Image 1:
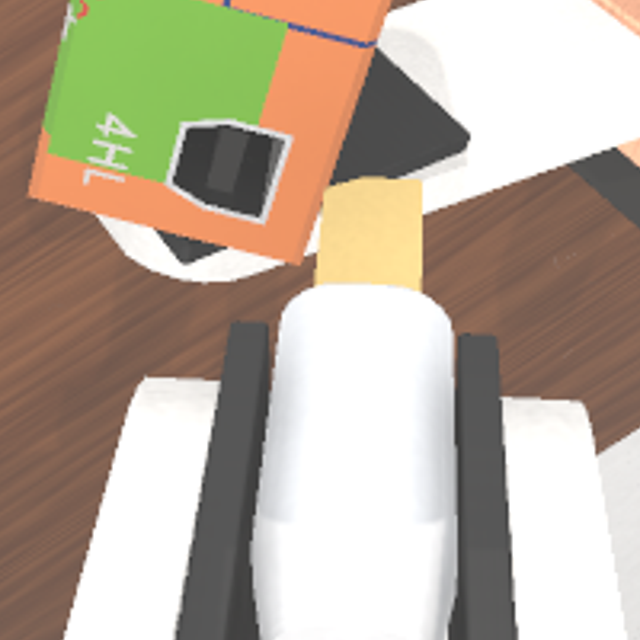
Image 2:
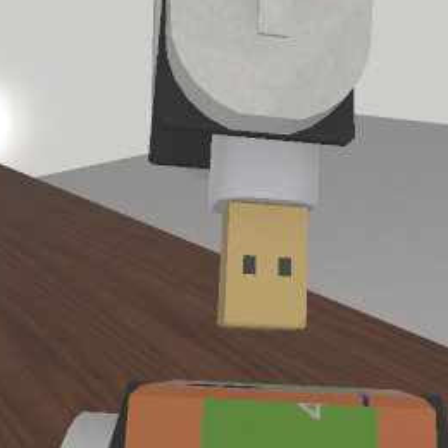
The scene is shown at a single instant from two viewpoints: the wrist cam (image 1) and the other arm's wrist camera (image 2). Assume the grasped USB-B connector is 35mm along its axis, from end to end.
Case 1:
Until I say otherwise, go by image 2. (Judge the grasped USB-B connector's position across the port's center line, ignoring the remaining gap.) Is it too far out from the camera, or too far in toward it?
Too far in toward the camera, 12 mm.
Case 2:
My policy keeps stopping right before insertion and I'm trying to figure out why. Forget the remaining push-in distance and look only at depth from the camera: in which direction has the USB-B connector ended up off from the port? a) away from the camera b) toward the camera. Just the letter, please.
b
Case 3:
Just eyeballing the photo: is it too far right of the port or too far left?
It's too far right.
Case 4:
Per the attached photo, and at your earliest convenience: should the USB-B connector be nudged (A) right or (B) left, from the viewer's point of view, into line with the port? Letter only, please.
B
